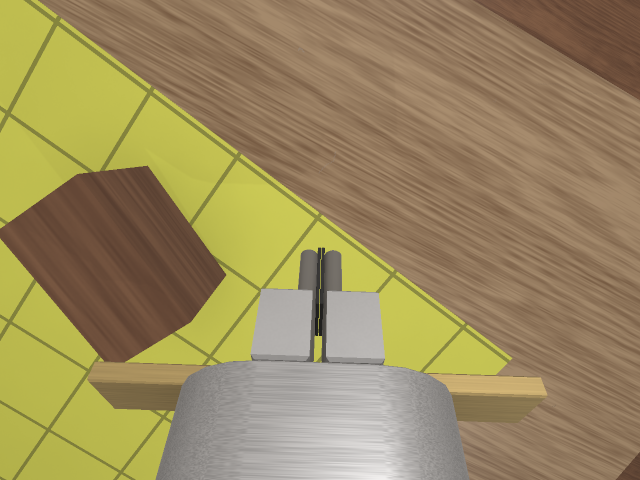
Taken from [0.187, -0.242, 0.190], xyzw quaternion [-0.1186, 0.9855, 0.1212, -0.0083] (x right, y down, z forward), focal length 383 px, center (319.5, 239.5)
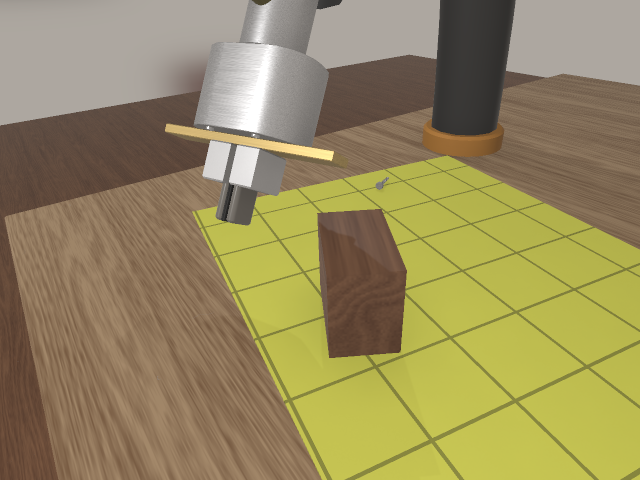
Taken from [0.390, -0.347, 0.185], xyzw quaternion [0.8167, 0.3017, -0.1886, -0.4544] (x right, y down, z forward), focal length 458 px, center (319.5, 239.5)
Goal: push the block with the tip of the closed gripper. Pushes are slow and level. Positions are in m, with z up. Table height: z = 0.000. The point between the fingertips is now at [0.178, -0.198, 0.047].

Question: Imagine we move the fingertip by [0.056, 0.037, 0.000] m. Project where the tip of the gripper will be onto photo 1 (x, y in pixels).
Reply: [165, 319]

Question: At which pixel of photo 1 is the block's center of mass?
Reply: [131, 257]

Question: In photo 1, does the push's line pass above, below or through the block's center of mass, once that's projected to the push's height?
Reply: Below it

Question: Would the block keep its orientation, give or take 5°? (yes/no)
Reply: no

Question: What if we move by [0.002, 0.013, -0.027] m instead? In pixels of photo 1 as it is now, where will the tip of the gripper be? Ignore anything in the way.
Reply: [310, 272]

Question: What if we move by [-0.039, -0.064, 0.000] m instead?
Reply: [471, 122]
